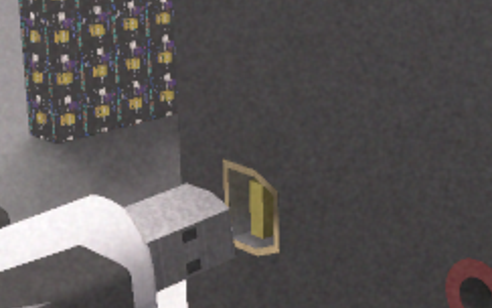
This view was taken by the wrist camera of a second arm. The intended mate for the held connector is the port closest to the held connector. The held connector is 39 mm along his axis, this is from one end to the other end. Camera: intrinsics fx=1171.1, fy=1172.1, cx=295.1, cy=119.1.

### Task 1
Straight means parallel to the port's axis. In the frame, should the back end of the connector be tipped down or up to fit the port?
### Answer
up
